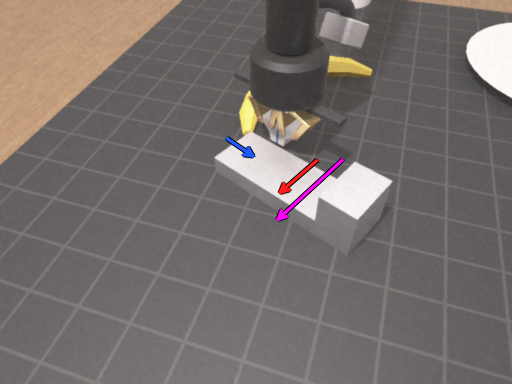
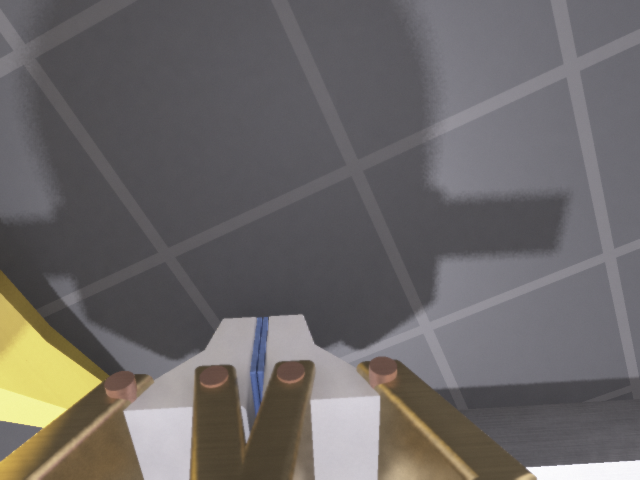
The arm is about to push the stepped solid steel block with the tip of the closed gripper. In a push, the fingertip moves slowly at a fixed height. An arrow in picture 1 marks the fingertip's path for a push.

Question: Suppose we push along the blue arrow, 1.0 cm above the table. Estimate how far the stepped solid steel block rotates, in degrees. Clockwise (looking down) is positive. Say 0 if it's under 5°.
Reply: 0
